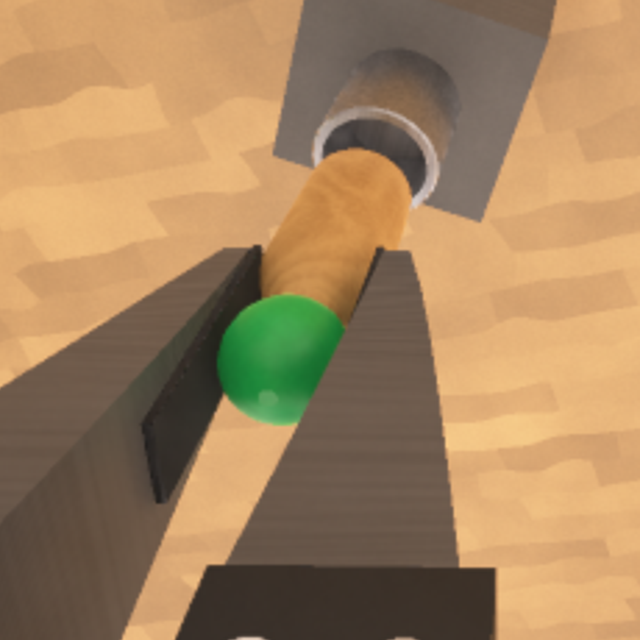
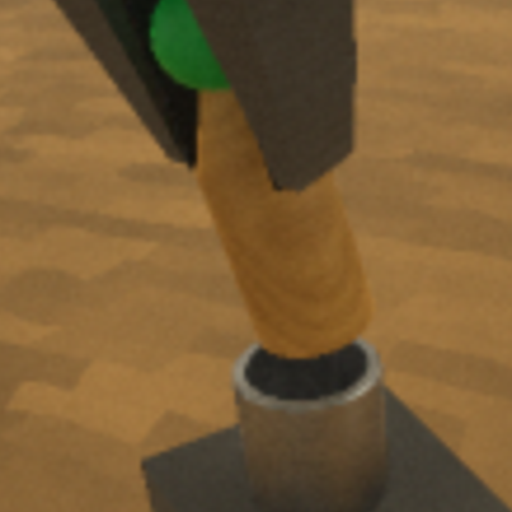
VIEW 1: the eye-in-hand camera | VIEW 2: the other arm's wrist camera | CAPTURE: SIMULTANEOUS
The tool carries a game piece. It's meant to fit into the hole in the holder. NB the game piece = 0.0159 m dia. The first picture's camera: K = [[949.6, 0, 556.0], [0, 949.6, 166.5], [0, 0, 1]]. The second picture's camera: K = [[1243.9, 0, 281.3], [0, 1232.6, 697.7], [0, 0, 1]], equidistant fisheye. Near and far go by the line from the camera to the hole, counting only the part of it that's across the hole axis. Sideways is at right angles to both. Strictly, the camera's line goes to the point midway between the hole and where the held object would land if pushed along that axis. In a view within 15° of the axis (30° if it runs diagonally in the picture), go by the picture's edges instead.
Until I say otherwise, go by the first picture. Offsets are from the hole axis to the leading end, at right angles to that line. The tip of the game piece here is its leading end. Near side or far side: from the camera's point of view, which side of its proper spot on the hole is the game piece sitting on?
Far side
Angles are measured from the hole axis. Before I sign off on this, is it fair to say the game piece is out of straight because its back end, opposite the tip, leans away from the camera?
No
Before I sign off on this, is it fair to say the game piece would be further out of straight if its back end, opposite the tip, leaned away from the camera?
No
